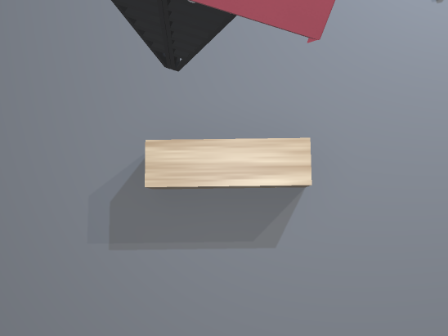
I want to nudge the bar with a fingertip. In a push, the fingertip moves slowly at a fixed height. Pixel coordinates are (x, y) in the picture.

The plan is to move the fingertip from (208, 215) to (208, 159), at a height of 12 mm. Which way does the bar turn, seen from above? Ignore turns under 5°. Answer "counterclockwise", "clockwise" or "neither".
clockwise

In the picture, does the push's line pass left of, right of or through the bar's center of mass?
Left of it

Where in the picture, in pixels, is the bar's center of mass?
(228, 164)

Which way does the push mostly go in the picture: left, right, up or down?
up
